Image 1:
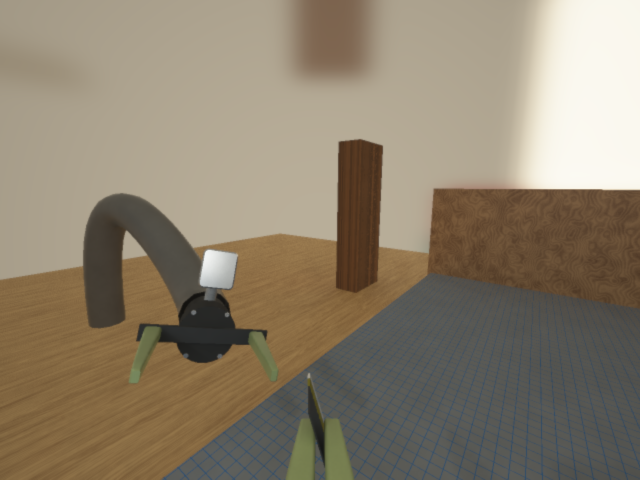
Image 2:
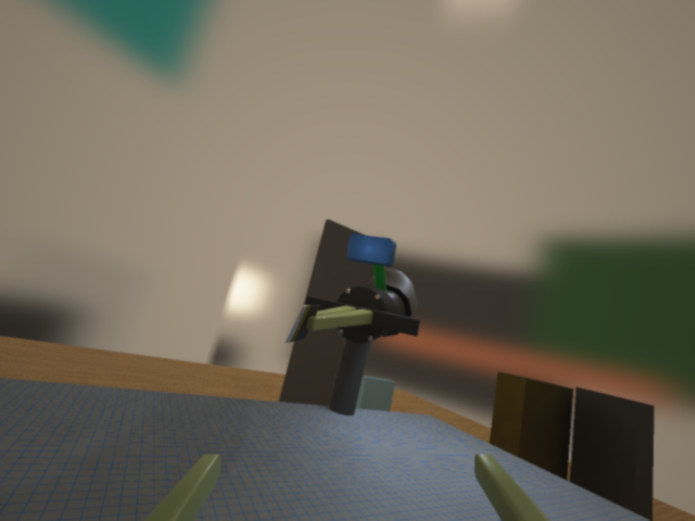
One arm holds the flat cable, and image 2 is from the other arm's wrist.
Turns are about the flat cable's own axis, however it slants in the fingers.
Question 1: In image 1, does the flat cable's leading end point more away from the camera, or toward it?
away

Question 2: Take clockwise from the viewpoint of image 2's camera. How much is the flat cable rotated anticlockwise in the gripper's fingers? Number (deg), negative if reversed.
-17

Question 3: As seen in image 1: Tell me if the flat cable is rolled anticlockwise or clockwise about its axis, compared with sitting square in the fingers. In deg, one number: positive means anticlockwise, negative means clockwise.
17

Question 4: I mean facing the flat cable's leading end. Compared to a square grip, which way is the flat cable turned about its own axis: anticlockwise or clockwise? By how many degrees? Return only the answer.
clockwise, 17°
